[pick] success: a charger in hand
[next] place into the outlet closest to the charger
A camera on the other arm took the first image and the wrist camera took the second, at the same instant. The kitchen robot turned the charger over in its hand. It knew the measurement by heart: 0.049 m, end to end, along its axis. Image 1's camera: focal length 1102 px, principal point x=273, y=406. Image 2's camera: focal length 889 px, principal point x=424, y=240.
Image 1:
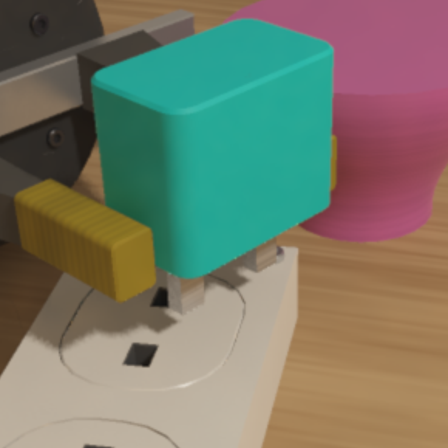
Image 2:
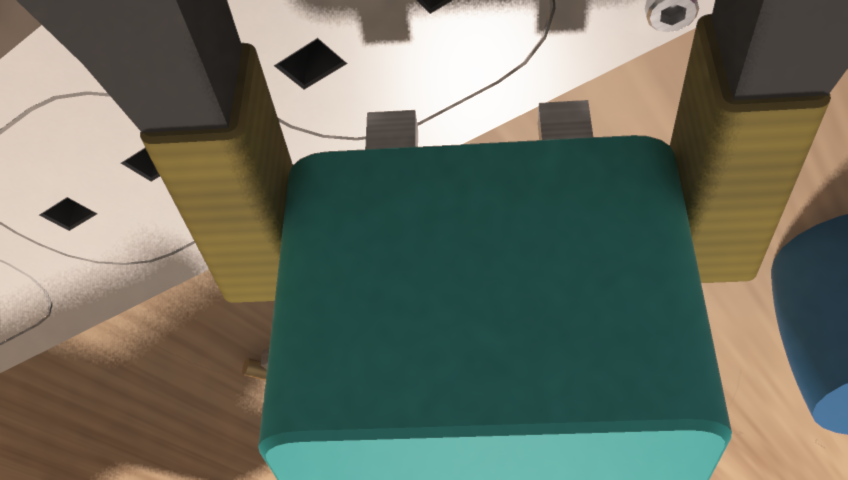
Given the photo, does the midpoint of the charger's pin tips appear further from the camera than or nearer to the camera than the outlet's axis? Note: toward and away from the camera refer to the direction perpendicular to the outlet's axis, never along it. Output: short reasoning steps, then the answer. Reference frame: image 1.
Image 1: leading end at x=224, y=286, outlet at x=154, y=325
Image 2: leading end at x=477, y=114, outlet at x=372, y=26
Let g be the gap along the axis, d the offset away from image 1's camera, and s the offset to the right in image 1
s ≈ 15.6 mm
In image 1 it looks 6.9 mm out along the axis: 0.83 g + 0.56 d - 0.02 s = 6.9
In image 2 it looks 10.2 mm out along the axis: 0.67 g - 0.63 d + 0.39 s = 10.2
Solving: g = 7.6 mm, d = 1.6 mm
Answer: further
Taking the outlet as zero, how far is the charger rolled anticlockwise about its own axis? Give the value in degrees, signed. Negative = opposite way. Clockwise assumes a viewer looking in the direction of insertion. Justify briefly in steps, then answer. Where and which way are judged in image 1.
Across its leading end, its midline runs from x=176, y=313 to x=270, y=260
Matched to the outlet, that would run from x=210, y=323 to x=237, y=252
So it's rolled about 33° clockwise
Answer: -33
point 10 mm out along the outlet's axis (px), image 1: x=150, y=285
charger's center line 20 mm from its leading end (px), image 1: x=221, y=201
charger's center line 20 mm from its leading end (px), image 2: x=482, y=240
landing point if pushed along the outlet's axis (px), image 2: x=475, y=71
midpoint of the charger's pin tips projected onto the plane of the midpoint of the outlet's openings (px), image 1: x=226, y=316
